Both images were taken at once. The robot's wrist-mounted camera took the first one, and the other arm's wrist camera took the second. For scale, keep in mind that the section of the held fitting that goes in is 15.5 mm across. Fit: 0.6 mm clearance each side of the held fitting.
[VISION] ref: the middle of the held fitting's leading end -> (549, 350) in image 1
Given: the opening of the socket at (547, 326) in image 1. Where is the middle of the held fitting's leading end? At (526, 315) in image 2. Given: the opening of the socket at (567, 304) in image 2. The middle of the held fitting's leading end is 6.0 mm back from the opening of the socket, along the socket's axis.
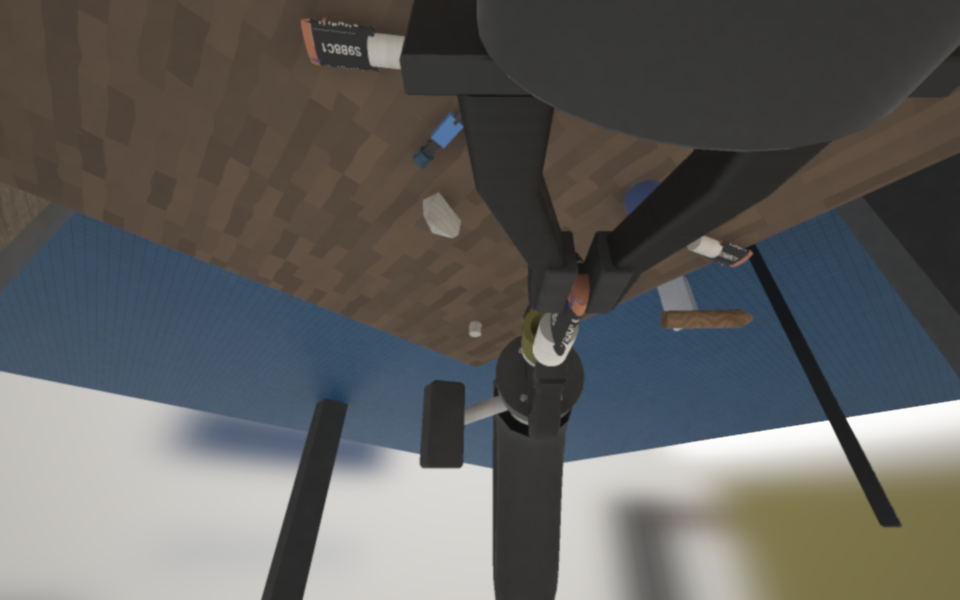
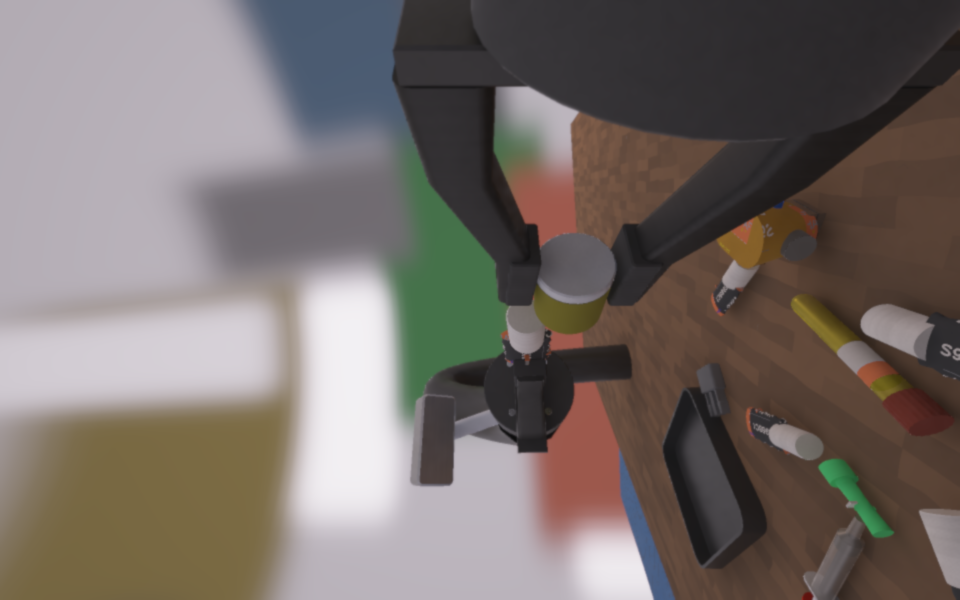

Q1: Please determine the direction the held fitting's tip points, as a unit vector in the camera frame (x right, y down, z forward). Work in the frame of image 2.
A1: [-0.11, -0.42, -0.90]
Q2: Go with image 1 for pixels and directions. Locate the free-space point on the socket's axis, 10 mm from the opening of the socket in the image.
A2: (549, 317)
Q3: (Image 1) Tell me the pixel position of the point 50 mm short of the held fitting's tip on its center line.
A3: (572, 292)
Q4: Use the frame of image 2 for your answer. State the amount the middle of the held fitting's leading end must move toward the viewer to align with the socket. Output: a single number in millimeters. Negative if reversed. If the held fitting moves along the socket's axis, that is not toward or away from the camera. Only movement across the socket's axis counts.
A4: -3
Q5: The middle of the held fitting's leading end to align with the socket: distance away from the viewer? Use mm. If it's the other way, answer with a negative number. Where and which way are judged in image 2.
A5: 3
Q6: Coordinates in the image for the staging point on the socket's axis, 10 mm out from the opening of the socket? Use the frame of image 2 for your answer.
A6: (565, 316)
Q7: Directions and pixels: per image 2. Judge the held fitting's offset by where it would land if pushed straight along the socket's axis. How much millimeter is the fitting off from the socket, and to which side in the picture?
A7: 15 mm to the left
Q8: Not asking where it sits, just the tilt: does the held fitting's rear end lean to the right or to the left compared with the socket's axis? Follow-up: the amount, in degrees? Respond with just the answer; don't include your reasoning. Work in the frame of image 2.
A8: Left, 0.7°
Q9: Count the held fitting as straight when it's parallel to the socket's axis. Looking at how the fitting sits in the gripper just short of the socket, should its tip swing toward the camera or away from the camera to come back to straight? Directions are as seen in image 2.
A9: Its tip should swing 4.4° away from the camera.
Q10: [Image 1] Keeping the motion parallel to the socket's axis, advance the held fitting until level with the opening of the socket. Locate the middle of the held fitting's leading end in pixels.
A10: (548, 355)
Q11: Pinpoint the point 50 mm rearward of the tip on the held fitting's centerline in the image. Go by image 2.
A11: (526, 354)
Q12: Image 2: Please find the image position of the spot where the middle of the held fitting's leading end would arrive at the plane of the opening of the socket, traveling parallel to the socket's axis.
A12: (526, 308)
